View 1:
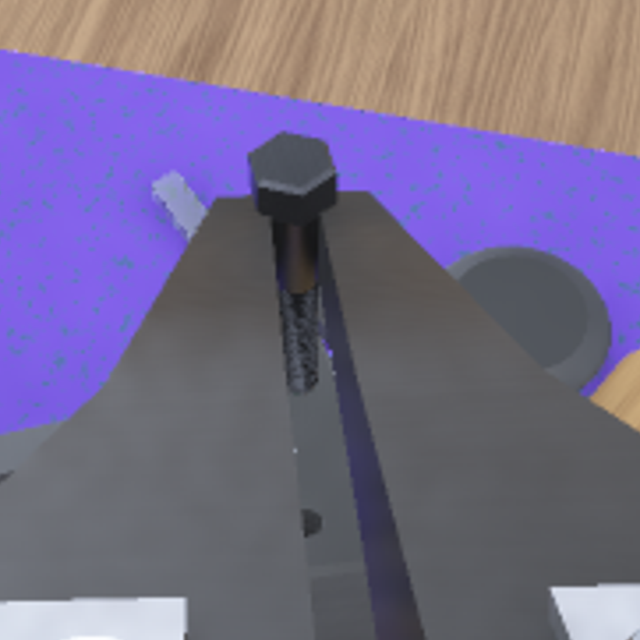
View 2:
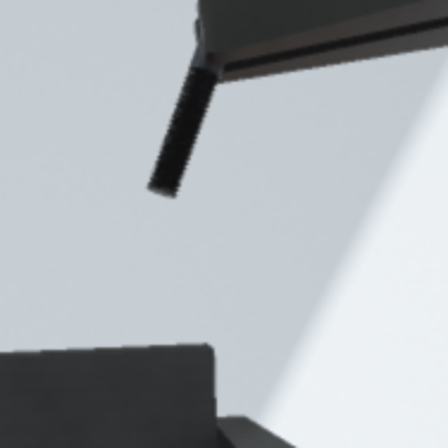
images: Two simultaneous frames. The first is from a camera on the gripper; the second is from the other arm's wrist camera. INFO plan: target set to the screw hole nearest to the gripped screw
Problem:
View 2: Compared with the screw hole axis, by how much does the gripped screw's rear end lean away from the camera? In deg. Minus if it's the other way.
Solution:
0
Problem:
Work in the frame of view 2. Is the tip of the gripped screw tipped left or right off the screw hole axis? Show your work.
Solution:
Tip at (161, 193)
20 mm back along its center line: (200, 83)
If it were straight, that would be at (157, 79)
The difference has a component of 42.6 px right
At about 5.74 px/mm, that's 42.6 / 5.74 = 7.4 mm
Its rear end leans asin(7.4 / 20) = 22° that way, so its tip points left
Answer: left
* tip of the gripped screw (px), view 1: (296, 378)
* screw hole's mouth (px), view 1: (300, 522)
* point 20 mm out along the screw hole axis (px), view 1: (296, 407)
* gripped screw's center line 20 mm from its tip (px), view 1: (294, 285)
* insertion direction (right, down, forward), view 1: [0.06, 0.92, 0.40]
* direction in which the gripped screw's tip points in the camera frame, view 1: [0.08, 0.70, 0.71]
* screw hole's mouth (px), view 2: (144, 346)
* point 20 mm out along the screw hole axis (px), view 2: (141, 235)
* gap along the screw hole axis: 27.3 mm
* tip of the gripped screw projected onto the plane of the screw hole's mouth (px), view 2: (166, 345)
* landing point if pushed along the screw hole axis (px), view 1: (302, 539)
